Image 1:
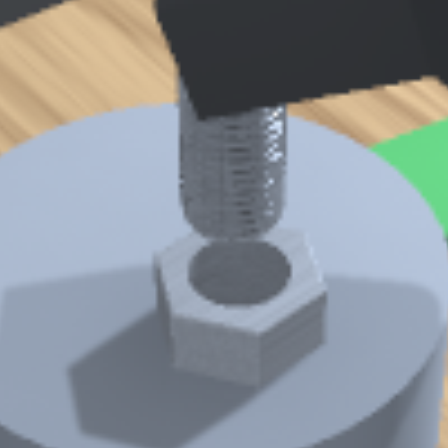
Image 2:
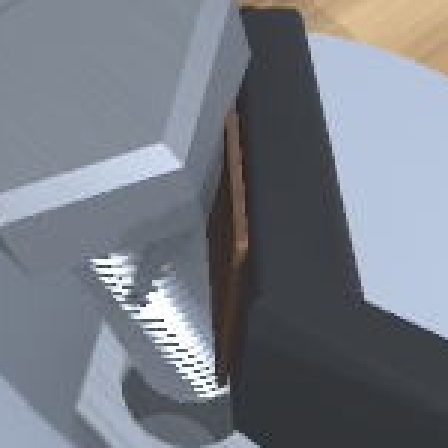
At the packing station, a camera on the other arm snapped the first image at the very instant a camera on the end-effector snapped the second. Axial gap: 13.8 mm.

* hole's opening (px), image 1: (239, 271)
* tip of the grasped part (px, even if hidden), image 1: (232, 204)
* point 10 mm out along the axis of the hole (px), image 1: (238, 223)
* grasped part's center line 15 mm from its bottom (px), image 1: (232, 144)
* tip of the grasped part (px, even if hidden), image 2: (198, 335)
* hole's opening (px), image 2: (189, 380)
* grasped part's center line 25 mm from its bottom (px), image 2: (158, 259)
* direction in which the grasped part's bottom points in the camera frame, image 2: [0.22, 0.42, 0.88]
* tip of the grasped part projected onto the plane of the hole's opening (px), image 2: (189, 373)
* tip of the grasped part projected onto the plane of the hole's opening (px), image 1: (233, 271)

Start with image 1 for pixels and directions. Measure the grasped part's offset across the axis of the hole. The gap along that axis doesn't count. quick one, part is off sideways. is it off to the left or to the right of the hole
to the left

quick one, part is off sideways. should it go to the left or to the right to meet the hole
to the right

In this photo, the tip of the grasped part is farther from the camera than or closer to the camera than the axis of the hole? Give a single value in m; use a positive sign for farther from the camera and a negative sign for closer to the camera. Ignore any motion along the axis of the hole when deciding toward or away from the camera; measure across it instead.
0.000

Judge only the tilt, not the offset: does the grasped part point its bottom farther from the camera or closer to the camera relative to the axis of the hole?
farther

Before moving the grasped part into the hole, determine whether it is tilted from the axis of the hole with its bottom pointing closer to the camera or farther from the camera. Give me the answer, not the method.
farther

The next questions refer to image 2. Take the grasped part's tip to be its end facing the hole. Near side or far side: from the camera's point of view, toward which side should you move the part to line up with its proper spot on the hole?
Near side

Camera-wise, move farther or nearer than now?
Nearer
